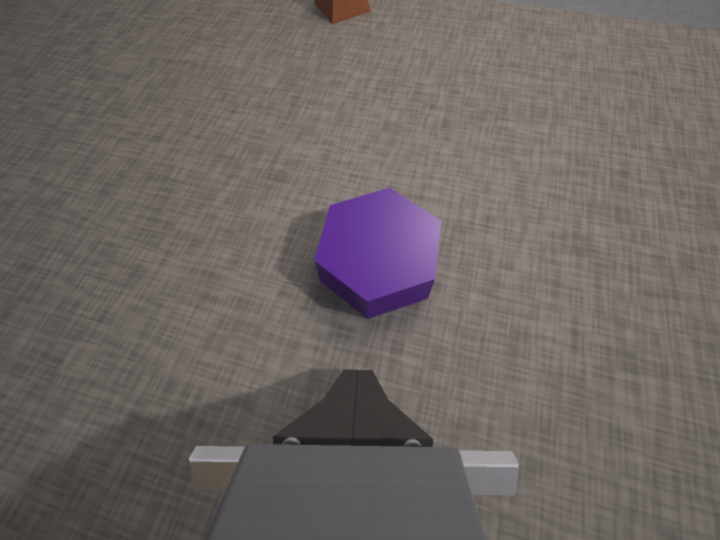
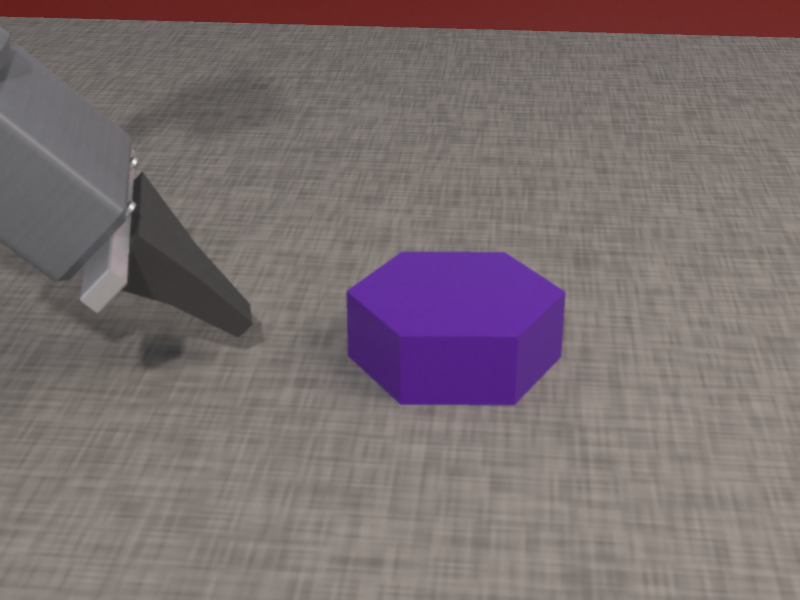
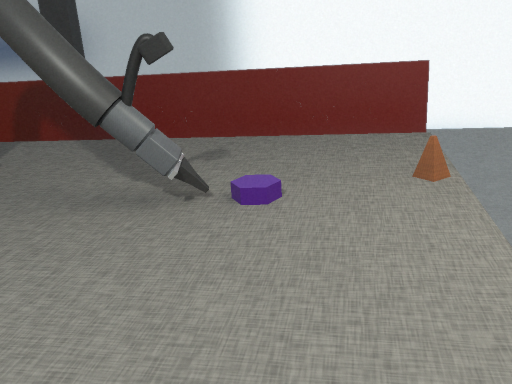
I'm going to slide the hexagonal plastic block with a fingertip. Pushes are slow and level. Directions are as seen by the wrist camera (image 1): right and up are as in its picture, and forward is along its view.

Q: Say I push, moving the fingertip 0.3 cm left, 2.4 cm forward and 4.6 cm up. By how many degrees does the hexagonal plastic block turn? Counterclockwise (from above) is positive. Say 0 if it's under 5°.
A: -11
